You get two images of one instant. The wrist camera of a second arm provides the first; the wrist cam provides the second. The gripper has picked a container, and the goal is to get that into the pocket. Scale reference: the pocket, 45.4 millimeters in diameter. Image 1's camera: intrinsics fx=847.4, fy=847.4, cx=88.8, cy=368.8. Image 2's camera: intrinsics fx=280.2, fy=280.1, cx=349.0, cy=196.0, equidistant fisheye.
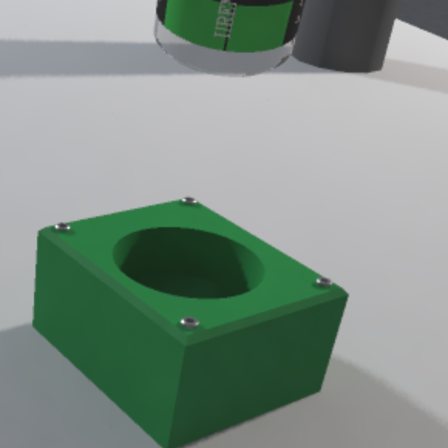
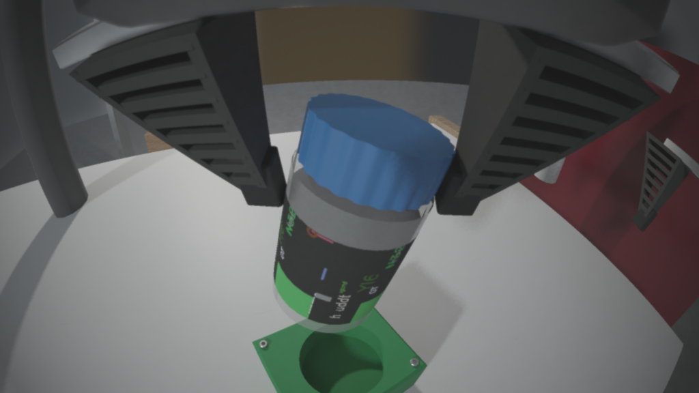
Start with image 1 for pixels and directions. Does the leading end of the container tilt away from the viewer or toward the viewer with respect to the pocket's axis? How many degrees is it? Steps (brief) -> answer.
Leading end at [221, 45]
10 mm back along its center line: [228, 8]
If it were straight, that would be at [228, 5]
The difference has a component of 1.8 px toward the viewer
At about 0.78 px/mm, that's 1.8 / 0.78 = 2.3 mm
Its upper end leans asin(2.3 / 10) = 13° that way, so its leading end points away from the viewer
Answer: Away, 13°
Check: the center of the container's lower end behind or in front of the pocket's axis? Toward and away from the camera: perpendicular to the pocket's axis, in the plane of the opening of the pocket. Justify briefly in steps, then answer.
Image 1: leading end at [221, 45], pocket at [188, 260]
Image 2: leading end at [323, 289], pocket at [343, 358]
Let g be the gap along the axis, d the offset away from image 1's camera, and s the offset to the right in image 1
s ≈ -0.8 mm
In image 1 it looks 57.0 mm out along the axis: 0.9 g + 0.44 d = 57.0
In image 2 it looks -8.1 mm across the axis (right is positive): -0.99 d + 0.15 s = -8.1
Solving: g = 59.4 mm, d = 8.1 mm
Answer: Behind
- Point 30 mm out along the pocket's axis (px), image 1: [204, 163]
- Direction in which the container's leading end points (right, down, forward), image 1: [-0.07, 0.67, 0.74]
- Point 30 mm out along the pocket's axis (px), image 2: [344, 331]
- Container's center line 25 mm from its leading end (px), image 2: [341, 241]
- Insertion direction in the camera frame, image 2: [-0.04, 0.83, 0.55]
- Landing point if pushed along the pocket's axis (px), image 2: [327, 356]
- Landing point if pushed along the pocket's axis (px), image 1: [187, 248]
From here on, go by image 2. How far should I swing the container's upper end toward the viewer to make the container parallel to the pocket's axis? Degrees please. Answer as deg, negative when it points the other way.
-1
